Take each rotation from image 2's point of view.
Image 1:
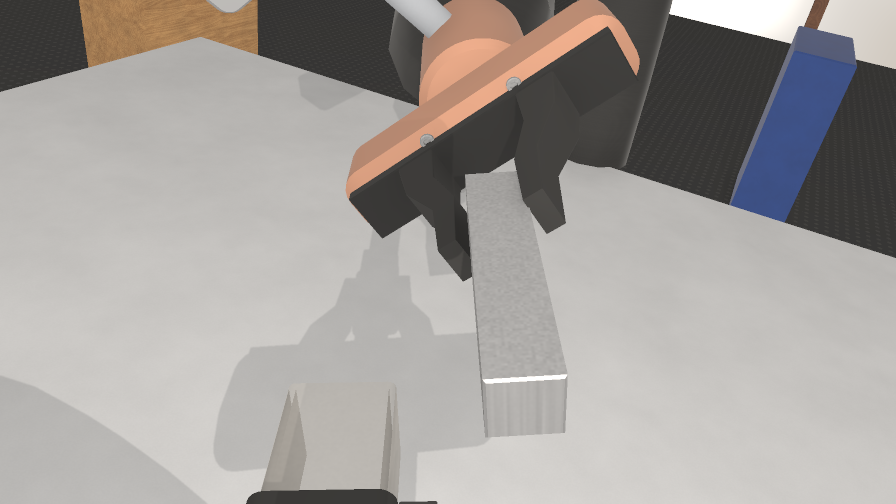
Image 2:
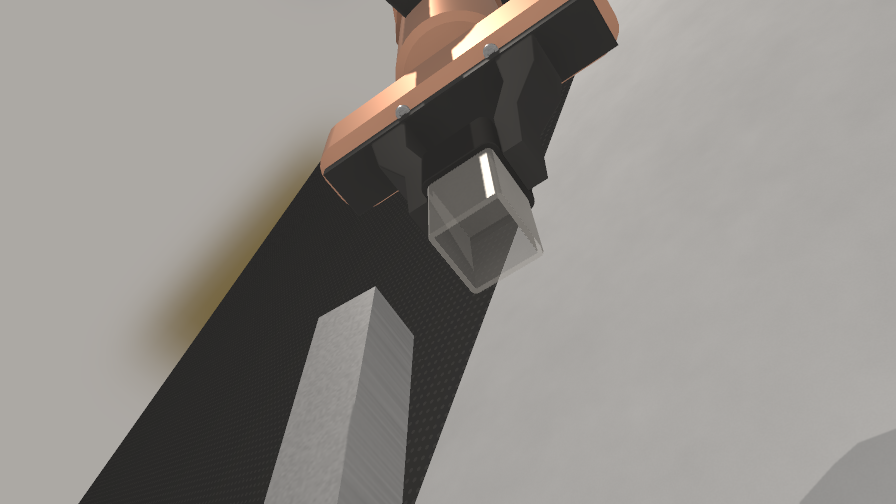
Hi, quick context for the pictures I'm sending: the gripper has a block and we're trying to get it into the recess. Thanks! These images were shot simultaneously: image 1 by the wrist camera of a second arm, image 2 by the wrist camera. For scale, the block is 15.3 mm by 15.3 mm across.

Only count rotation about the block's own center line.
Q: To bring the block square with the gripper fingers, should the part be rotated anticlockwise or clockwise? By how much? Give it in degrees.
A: 31 degrees clockwise

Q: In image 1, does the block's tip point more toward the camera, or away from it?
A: Toward
